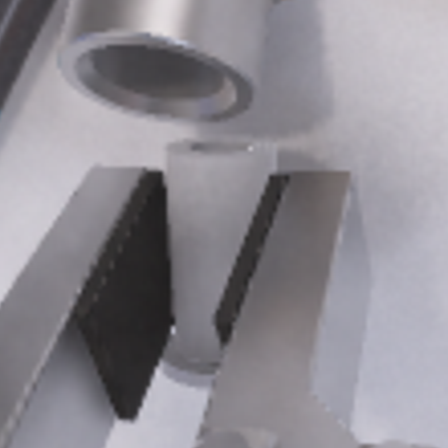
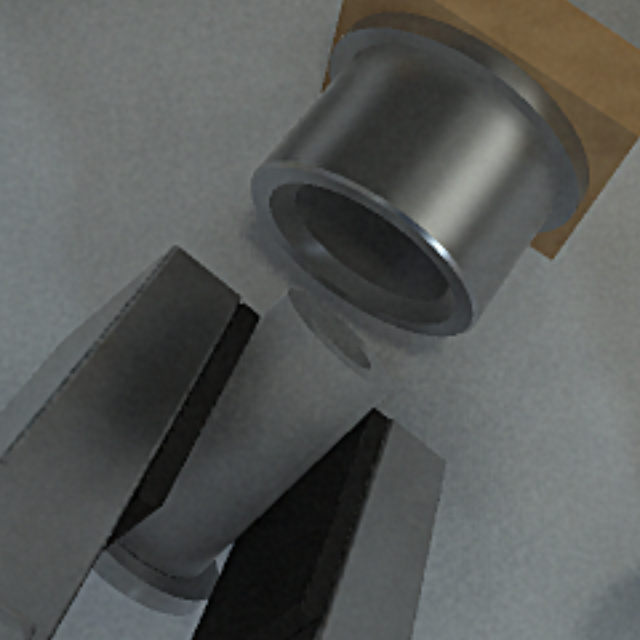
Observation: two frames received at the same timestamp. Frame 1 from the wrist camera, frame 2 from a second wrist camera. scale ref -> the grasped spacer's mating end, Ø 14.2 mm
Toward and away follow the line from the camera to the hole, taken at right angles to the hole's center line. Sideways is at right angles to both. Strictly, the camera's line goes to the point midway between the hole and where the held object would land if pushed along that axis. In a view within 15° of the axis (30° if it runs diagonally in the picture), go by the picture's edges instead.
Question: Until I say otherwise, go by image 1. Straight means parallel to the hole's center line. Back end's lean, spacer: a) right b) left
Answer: a
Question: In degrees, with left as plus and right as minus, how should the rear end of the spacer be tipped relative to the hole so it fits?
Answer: +11°
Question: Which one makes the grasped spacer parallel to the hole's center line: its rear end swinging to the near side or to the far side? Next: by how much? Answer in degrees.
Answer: Near side, 31°
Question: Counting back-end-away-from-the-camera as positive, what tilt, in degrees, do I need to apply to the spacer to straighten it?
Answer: -31 degrees
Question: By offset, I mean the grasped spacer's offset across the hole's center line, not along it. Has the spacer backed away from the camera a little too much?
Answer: Yes
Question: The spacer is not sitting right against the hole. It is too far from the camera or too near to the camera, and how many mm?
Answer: Too far from the camera, by 6.4 mm.
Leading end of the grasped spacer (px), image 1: (220, 146)
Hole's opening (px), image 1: (155, 83)
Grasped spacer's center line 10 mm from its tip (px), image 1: (223, 224)
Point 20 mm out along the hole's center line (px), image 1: (128, 245)
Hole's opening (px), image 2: (361, 256)
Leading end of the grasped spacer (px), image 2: (341, 339)
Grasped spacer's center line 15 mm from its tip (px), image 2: (230, 445)
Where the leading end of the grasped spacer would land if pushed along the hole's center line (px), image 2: (364, 308)
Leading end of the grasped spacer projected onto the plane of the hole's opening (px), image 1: (225, 116)
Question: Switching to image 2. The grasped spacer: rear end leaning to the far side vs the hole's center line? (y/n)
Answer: Yes
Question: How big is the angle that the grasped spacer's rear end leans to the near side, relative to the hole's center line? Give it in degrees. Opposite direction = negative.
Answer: -31
